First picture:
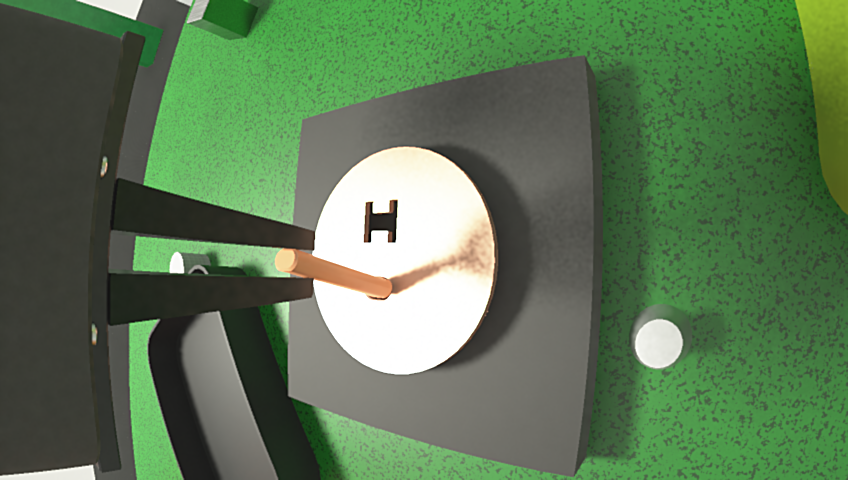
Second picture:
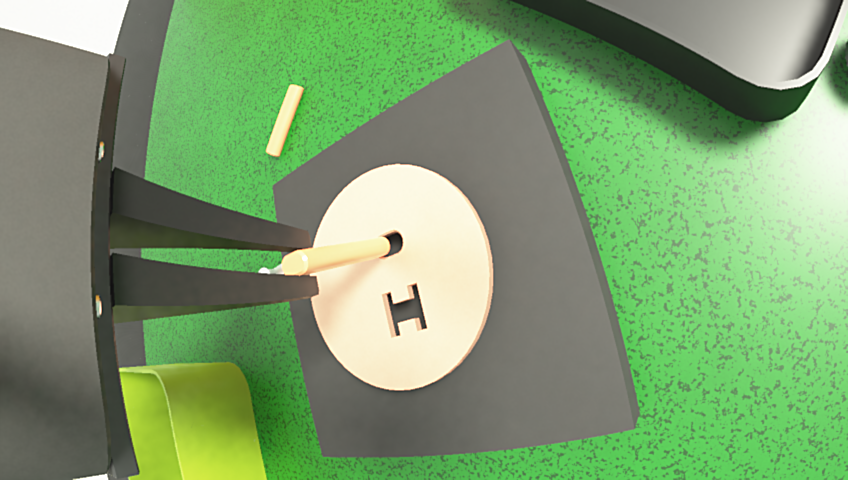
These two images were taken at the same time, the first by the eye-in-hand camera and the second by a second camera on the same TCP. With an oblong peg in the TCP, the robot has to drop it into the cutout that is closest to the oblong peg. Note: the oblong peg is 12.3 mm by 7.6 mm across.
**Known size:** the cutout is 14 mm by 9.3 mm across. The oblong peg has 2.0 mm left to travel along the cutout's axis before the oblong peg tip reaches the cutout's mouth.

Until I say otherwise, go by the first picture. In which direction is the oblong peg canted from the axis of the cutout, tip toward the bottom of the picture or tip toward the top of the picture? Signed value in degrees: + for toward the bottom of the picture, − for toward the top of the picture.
+12
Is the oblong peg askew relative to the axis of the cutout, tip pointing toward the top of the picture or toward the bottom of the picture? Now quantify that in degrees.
Down, 12 degrees
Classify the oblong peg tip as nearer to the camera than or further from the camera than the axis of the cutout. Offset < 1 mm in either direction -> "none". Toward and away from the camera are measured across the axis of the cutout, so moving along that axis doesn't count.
Nearer
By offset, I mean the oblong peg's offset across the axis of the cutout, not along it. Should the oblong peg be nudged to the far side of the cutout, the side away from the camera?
Yes
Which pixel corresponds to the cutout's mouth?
(377, 288)
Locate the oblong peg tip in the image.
(381, 288)
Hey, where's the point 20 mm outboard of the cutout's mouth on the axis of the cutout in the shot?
(343, 288)
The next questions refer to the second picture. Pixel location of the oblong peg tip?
(378, 247)
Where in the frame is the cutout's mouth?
(388, 244)
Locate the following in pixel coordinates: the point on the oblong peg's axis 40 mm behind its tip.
(312, 261)
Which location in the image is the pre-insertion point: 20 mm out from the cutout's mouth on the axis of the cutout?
(355, 240)
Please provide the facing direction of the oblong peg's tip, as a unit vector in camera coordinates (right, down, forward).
[0.47, -0.10, 0.88]
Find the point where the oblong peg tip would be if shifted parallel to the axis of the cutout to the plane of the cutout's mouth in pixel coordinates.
(381, 248)
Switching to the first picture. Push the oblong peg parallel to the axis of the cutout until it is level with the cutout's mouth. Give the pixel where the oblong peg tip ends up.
(384, 288)
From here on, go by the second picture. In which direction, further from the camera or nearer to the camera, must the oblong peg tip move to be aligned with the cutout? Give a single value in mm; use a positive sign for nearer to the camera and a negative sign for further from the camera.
+3.6
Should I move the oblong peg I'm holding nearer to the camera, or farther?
I should move it nearer.
